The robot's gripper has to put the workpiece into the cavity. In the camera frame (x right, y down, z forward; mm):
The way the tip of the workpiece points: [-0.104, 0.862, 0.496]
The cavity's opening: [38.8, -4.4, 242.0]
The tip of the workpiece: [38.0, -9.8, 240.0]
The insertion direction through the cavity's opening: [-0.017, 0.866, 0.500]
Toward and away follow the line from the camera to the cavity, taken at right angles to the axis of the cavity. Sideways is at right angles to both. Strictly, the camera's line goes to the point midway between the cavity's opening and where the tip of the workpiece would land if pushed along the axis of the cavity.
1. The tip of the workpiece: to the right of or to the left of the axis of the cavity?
Left
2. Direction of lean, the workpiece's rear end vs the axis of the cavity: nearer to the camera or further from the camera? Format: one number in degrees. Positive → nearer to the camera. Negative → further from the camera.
-1
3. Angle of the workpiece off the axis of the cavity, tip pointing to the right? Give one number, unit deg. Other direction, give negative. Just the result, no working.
-5
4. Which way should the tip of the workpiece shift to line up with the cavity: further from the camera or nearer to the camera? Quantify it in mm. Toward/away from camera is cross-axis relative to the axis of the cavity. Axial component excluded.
1 mm nearer
